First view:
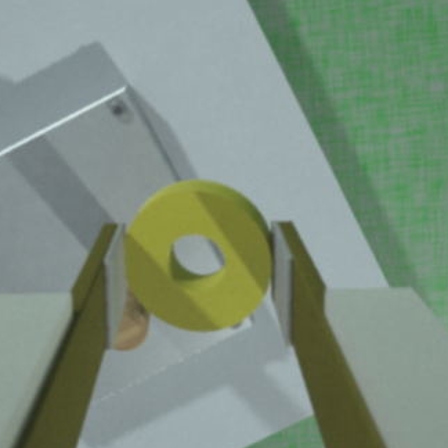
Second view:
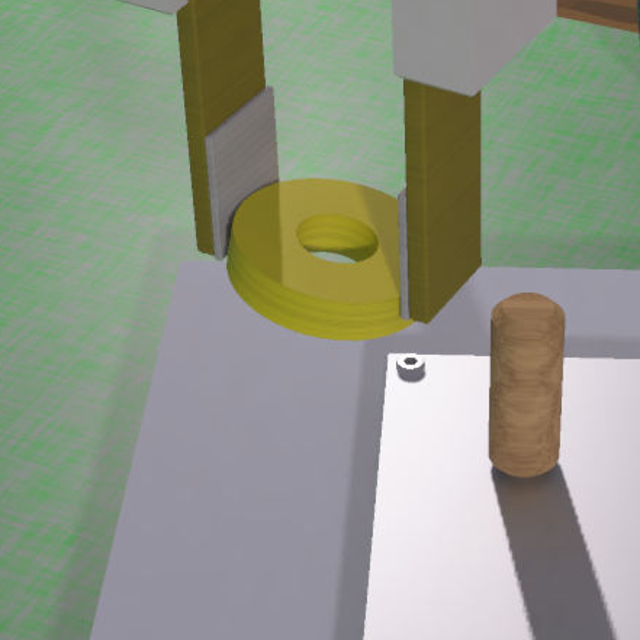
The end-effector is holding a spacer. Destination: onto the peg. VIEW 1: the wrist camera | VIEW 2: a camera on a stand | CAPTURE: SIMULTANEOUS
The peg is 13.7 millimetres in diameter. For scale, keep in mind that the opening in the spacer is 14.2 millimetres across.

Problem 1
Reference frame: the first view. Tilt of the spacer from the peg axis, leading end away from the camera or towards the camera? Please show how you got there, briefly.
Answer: Leading end at (201, 248)
10 mm back along its center line: (194, 266)
If it were straight, that would be at (201, 264)
The difference has a component of 3.3 px away from the camera
At about 4.13 px/mm, that's 3.3 / 4.13 = 0.8 mm
Its back end leans asin(0.8 / 10) = 5° that way, so its leading end points towards the camera
So: towards
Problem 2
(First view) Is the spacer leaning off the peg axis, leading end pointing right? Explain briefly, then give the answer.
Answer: Leading end at (201, 248)
10 mm back along its center line: (194, 266)
If it were straight, that would be at (201, 264)
The difference has a component of 7.2 px left
At about 4.33 px/mm, that's 7.2 / 4.33 = 1.7 mm
Its back end leans asin(1.7 / 10) = 10° that way, so its leading end points right
So: yes
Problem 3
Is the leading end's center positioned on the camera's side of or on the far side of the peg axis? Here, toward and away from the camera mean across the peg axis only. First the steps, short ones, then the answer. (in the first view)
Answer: The first view: leading end at (201, 248), peg at (123, 332)
The second view: leading end at (329, 276), peg at (528, 307)
Let g be the gap along the axis, d the offset away from the first view's camera, and s the offset to the right in the first view
s ≈ 17.5 mm
In the first view it looks -22.7 mm out along the axis: 0.5 g + 0.86 d - 0.08 s = -22.7
In the second view it looks 4.1 mm out along the axis: 0.82 g + 0.47 d + 0.32 s = 4.1
Solving: g = 18.5 mm, d = -35.6 mm
So: camera's side
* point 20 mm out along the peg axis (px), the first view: (114, 374)
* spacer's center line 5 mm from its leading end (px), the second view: (334, 253)
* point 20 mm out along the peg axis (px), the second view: (531, 214)
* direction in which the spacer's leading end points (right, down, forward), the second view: [-0.20, 0.82, 0.54]
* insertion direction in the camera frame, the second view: [-0.02, 0.85, 0.52]
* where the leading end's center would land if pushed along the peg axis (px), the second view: (331, 363)
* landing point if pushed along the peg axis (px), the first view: (201, 222)
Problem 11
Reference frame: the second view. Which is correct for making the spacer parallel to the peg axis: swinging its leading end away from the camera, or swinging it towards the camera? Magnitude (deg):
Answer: towards, 2°
